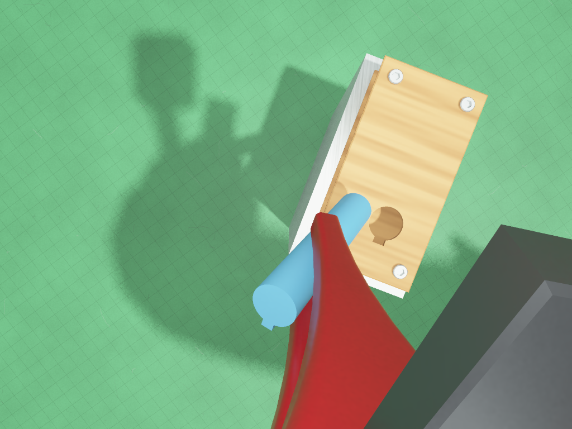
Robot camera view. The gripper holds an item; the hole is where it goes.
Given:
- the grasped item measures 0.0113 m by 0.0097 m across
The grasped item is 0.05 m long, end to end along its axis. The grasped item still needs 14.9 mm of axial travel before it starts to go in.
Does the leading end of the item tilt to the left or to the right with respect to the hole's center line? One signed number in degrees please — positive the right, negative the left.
+26
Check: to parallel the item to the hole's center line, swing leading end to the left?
Yes
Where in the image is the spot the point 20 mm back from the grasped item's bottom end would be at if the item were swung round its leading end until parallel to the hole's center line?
(367, 211)
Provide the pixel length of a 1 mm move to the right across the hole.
3.1
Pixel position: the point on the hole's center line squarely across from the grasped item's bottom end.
(397, 227)
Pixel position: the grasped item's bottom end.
(354, 208)
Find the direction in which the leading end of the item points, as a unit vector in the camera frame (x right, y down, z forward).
[0.45, -0.39, 0.80]
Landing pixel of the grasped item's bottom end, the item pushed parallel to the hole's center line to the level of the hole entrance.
(347, 207)
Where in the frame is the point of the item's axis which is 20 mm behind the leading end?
(329, 239)
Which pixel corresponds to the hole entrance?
(386, 223)
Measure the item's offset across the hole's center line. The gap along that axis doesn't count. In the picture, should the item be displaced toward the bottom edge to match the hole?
Yes
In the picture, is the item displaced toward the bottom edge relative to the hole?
No
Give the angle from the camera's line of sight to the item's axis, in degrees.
30
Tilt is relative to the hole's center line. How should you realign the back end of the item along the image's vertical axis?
Tilt it up
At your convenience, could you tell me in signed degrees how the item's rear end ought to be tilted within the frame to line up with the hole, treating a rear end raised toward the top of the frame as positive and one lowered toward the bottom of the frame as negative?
+21°
